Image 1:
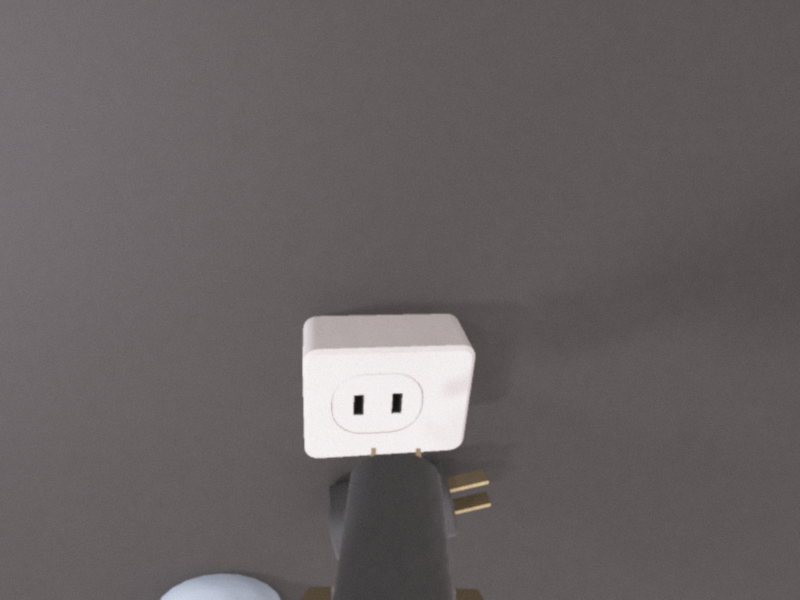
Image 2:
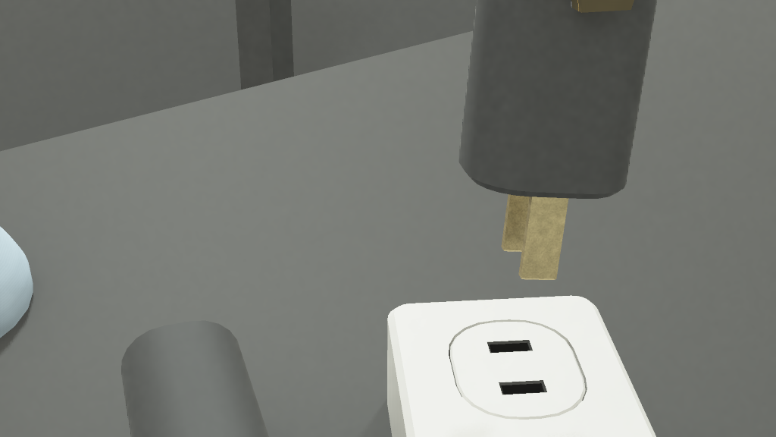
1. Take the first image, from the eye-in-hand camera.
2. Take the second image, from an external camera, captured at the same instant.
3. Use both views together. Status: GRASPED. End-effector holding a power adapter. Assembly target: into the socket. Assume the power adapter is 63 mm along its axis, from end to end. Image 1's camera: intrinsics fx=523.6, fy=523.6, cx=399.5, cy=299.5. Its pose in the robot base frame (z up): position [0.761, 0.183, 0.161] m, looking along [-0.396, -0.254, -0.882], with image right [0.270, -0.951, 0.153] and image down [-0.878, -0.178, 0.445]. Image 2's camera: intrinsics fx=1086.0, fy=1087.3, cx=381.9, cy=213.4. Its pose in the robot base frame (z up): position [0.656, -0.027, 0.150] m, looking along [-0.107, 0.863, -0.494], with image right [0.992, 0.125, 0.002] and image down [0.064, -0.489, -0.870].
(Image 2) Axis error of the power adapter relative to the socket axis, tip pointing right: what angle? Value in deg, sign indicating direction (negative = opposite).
-3
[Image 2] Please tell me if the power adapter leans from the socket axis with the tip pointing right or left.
left
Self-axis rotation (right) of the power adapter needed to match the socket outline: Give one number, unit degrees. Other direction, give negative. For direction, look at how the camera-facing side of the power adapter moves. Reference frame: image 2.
-2
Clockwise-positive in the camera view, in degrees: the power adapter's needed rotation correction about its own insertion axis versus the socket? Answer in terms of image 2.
2°
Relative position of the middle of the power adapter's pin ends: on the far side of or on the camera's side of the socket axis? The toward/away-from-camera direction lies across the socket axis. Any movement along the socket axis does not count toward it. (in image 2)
camera's side
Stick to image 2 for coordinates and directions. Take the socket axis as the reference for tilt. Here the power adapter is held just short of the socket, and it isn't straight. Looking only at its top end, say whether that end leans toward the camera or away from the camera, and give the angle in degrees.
Away from the camera, 10°
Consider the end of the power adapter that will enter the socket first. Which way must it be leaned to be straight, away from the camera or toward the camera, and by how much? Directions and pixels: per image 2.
Away from the camera, 10°
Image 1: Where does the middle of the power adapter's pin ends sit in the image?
(395, 456)
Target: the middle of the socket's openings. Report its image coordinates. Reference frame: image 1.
(377, 404)
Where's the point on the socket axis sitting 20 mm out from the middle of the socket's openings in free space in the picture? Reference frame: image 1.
(385, 446)
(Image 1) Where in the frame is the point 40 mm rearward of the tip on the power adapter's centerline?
(393, 572)
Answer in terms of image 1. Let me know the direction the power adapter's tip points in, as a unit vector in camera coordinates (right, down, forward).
[0.00, -0.35, 0.94]
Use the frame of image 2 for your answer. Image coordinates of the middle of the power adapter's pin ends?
(527, 264)
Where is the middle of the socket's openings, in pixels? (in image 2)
(516, 366)
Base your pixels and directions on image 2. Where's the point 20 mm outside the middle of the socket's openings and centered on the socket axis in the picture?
(523, 277)
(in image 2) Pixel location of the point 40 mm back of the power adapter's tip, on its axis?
(559, 40)
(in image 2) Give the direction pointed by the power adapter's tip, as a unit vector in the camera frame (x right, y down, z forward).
[-0.09, 0.94, 0.34]
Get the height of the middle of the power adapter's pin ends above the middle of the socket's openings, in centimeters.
2.43 cm
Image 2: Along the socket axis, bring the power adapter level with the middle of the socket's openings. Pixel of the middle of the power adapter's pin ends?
(518, 374)
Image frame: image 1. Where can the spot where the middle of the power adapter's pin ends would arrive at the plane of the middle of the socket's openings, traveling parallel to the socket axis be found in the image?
(385, 403)
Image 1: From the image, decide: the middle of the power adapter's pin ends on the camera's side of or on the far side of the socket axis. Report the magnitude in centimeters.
far side, 0.05 cm
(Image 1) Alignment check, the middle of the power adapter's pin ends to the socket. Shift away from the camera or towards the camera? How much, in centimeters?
towards, 0.05 cm
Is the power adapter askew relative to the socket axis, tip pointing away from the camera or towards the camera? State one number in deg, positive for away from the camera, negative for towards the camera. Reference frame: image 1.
7
